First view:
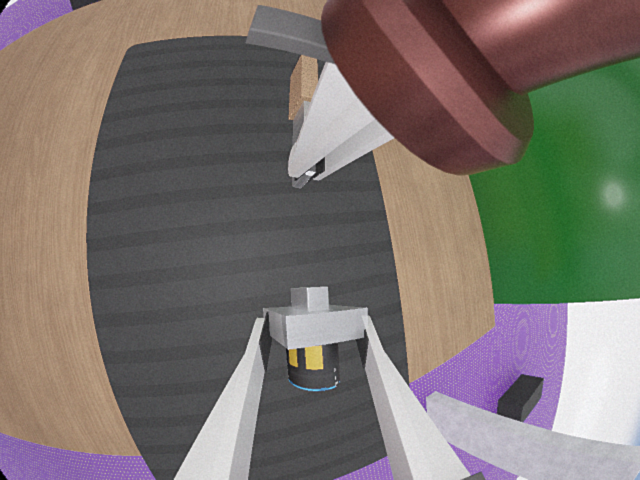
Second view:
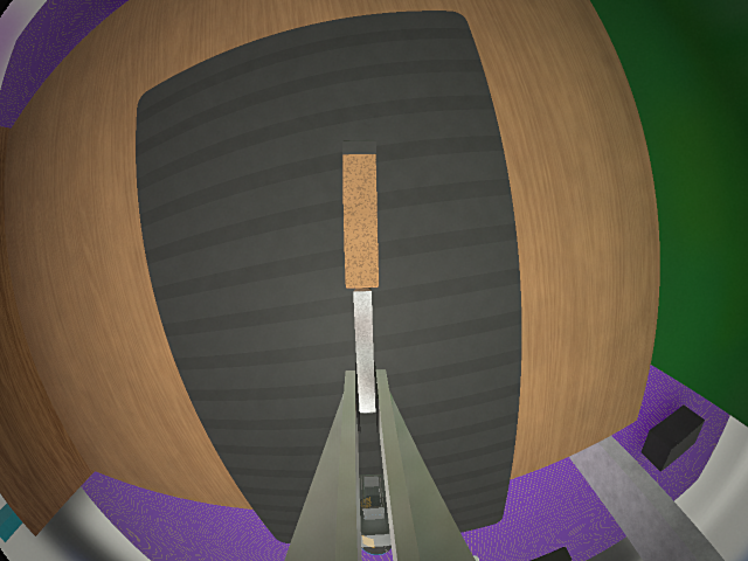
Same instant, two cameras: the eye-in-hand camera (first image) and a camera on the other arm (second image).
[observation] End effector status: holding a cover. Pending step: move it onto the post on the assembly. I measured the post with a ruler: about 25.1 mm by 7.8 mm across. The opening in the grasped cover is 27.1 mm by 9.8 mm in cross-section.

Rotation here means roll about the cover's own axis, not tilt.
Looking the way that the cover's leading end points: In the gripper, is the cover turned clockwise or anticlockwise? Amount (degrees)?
22° clockwise

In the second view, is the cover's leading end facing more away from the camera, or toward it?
Toward

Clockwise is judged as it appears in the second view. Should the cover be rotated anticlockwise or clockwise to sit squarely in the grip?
Clockwise
